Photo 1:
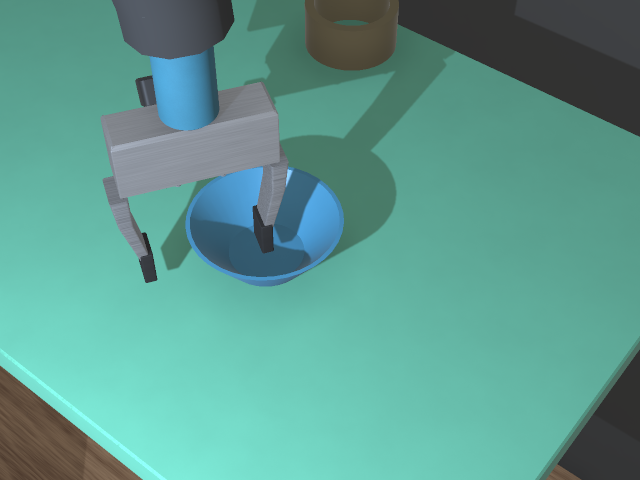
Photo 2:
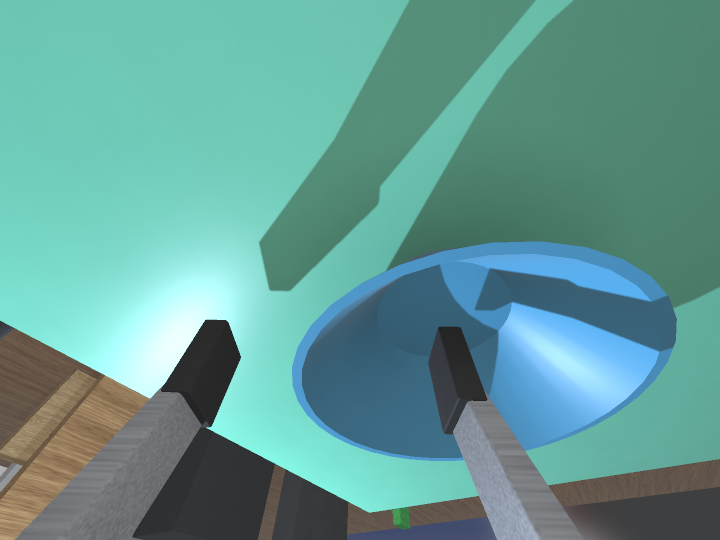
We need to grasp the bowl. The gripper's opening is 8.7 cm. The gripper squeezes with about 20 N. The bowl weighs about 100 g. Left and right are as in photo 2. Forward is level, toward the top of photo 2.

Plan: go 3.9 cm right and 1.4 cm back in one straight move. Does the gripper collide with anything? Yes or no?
Yes
